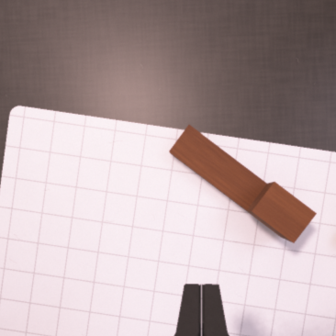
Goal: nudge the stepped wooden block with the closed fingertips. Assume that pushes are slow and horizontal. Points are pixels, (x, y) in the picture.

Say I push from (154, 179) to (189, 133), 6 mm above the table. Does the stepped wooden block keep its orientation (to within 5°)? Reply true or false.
false
